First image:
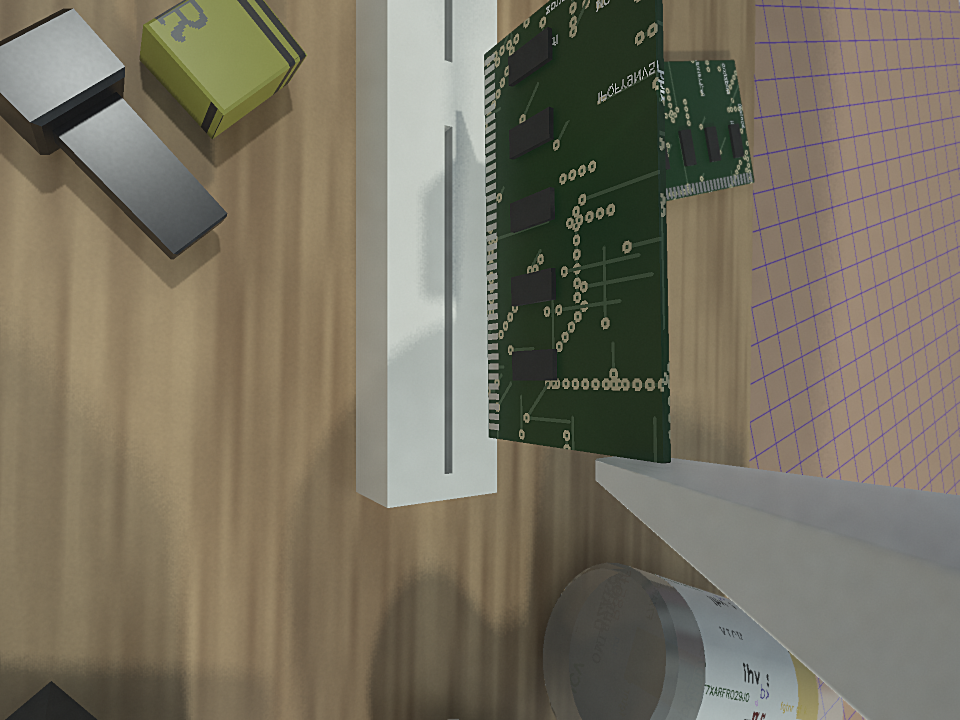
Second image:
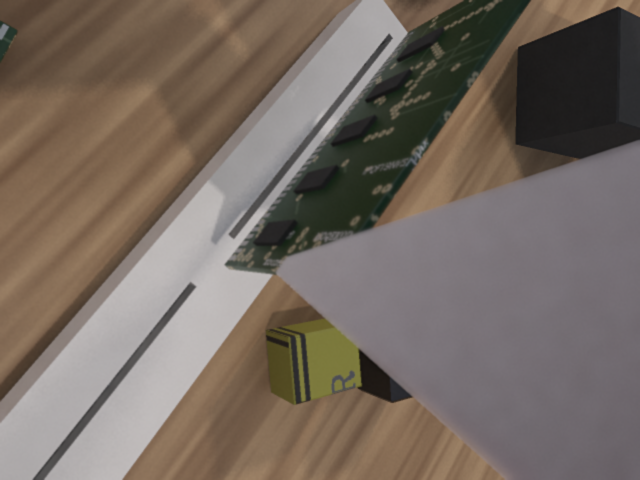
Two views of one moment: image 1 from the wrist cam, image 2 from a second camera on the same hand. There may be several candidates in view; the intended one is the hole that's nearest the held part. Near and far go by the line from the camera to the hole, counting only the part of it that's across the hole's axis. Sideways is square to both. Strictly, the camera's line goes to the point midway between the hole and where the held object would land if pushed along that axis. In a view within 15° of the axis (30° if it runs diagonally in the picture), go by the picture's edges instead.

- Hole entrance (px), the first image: (448, 299)
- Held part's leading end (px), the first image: (489, 245)
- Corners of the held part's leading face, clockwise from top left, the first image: (483, 63), (490, 65), (494, 428), (488, 428)
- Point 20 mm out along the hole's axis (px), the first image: (497, 291)
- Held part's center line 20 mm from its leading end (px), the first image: (551, 224)
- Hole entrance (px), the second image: (318, 126)
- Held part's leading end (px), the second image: (327, 139)
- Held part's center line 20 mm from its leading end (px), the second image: (376, 121)
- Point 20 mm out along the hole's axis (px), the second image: (361, 109)
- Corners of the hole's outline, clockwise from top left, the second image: (386, 36), (390, 41), (237, 235), (231, 230)
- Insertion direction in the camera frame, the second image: [-0.51, 0.01, 0.86]
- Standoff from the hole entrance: 15.7 mm
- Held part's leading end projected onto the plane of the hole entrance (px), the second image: (296, 150)
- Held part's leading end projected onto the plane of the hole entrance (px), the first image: (451, 256)

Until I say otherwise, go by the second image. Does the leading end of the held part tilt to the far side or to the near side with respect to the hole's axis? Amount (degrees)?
2 degrees to the far side

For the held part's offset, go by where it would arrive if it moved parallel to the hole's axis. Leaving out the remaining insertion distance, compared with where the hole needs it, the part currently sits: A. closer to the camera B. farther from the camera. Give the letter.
A

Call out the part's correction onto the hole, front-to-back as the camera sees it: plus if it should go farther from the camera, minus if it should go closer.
+9.1 mm

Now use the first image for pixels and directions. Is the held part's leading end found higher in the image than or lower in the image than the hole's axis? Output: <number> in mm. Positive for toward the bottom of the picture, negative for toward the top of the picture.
-9.2

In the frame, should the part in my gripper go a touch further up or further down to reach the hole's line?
down
